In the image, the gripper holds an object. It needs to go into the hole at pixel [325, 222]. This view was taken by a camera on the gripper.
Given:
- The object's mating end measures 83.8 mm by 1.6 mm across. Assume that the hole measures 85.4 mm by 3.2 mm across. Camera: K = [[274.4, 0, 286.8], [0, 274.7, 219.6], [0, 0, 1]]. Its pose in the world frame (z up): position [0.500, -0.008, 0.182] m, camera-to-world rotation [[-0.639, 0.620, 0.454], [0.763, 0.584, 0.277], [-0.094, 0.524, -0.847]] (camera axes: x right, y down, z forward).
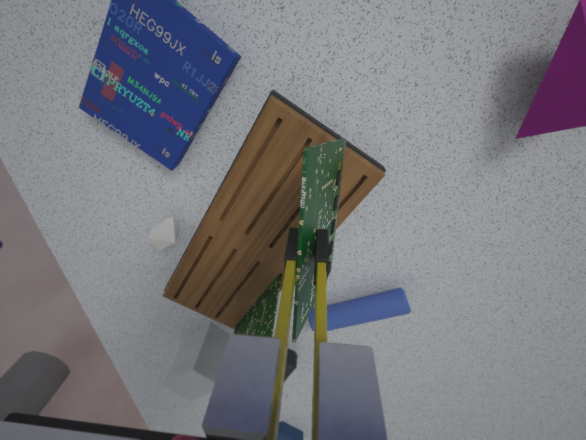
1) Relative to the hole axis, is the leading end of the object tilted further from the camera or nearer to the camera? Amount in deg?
Further, 14.2 degrees
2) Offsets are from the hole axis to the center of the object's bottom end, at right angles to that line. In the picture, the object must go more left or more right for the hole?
More left
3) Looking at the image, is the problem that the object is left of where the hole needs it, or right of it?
It's right of it.
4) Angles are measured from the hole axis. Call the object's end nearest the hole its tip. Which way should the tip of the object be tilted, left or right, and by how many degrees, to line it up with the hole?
Left, 14.9 degrees
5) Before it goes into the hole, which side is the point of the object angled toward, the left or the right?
It's angled toward the right.
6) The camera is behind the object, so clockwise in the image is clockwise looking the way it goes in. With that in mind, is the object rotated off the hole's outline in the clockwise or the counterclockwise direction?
It's rotated off in the counterclockwise direction.
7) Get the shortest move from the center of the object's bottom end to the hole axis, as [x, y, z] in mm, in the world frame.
[19.2, 9.9, 0.0]
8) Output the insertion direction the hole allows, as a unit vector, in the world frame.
[0.00, 0.00, -1.00]
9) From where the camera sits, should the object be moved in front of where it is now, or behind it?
behind
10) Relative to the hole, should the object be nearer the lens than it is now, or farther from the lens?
Farther
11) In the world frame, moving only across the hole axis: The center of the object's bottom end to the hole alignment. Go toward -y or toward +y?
+y
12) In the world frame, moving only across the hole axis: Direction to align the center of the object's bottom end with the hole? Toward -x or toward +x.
+x
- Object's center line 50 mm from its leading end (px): (312, 241)
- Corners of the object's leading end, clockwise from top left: (343, 141), (345, 142), (331, 267), (329, 267)
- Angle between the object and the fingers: 20.6 degrees
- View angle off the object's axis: 20.5 degrees
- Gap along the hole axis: 18.9 mm
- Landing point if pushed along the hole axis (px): (335, 196)
